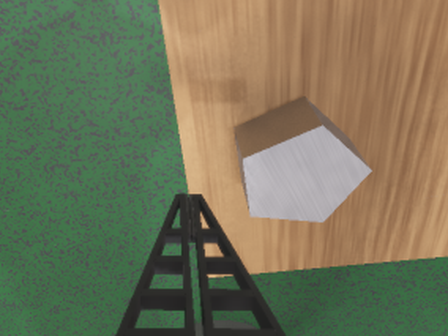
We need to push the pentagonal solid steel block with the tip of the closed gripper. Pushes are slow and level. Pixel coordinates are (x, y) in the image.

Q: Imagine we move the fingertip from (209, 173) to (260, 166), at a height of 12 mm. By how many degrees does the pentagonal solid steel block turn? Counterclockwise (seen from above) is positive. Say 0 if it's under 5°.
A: 0

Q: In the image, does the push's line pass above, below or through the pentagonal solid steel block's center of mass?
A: Through it
